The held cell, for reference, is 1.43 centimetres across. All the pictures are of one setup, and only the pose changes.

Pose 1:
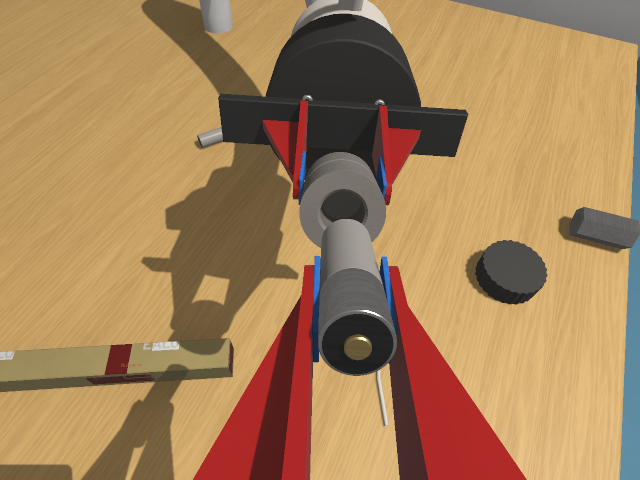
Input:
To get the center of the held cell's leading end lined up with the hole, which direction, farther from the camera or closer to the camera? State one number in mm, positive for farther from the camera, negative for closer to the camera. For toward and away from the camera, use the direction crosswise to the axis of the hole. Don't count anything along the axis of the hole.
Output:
0
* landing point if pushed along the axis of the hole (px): [342, 213]
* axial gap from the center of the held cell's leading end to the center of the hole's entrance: 26 mm

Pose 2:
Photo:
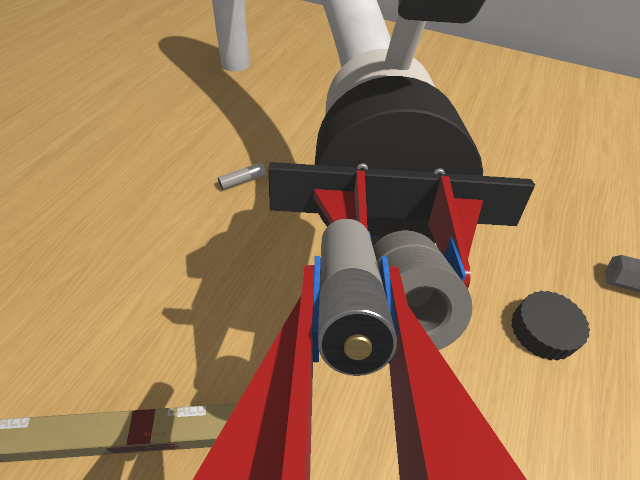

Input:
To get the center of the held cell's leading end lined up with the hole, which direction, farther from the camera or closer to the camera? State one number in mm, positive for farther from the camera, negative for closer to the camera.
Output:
31
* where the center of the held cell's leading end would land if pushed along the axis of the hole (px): [345, 239]
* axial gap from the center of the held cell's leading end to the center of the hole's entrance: 2 mm

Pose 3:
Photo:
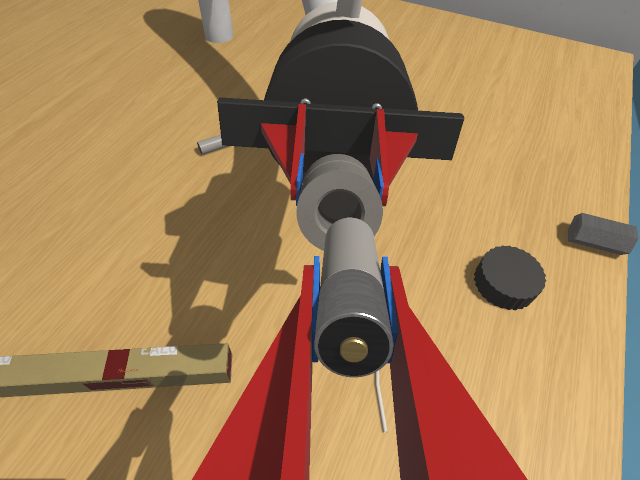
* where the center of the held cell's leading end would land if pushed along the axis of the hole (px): [345, 213]
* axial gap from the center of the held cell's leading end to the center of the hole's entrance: 27 mm

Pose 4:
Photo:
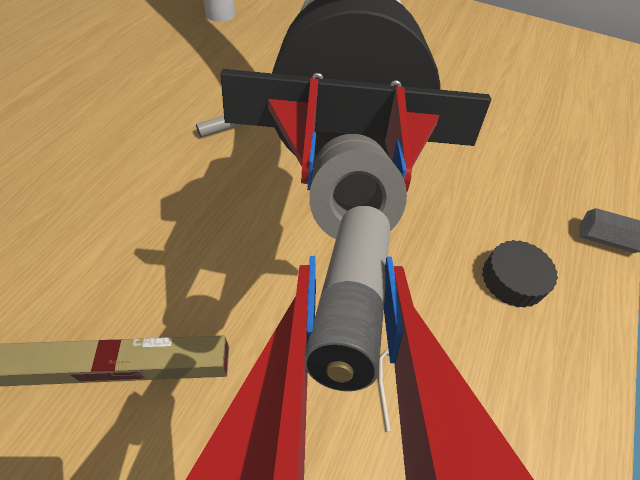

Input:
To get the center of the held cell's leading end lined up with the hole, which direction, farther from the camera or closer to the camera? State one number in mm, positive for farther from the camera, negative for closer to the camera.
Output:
-4
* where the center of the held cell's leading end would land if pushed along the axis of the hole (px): [361, 212]
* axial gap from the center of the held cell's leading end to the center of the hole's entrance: 14 mm

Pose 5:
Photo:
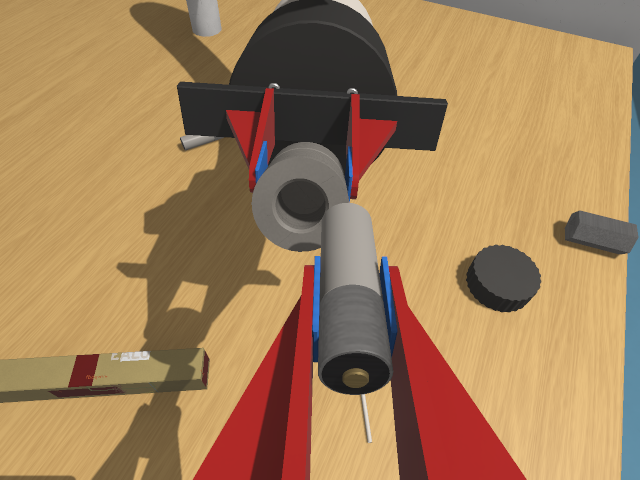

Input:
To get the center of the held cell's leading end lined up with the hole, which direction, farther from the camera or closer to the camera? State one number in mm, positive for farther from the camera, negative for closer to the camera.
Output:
-1
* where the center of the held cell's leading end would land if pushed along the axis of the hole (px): [344, 211]
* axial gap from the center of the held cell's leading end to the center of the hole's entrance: 12 mm

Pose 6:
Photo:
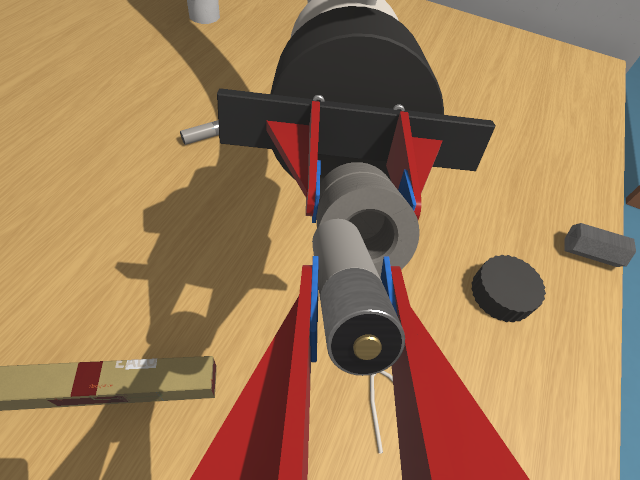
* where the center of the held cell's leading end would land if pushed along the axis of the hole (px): [335, 238]
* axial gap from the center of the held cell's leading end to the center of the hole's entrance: 3 mm
